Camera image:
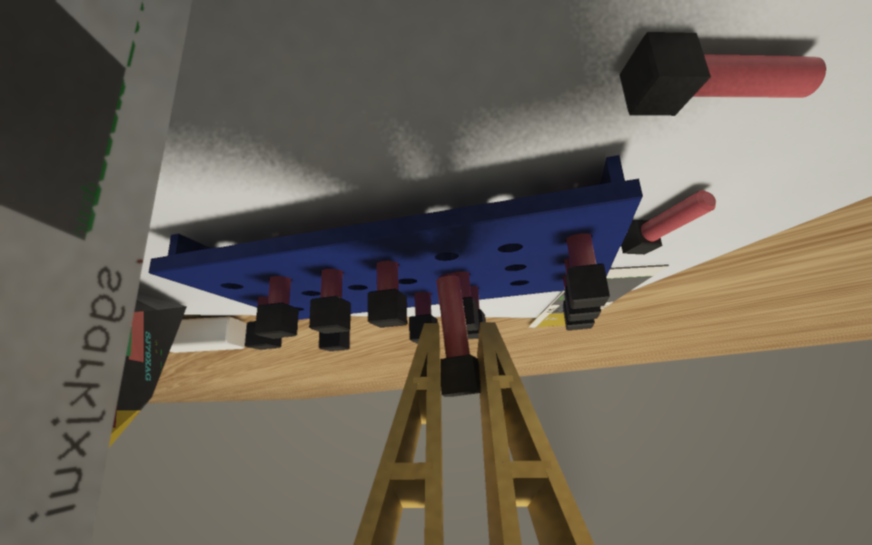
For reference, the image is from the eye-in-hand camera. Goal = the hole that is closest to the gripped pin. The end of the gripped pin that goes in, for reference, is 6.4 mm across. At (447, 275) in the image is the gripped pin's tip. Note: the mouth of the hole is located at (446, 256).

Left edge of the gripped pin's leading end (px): (439, 276)
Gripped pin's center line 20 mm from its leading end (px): (457, 348)
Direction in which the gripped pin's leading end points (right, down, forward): [-0.12, -0.94, 0.32]
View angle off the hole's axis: 70°
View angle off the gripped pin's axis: 72°
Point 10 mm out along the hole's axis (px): (448, 290)
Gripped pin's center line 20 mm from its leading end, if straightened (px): (451, 349)
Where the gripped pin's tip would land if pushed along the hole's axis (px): (445, 252)
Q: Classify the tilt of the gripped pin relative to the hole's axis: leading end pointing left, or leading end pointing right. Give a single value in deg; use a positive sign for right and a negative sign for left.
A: -4
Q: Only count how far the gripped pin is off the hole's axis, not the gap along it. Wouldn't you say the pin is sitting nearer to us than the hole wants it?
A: Yes
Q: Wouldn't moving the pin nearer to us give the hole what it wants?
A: No
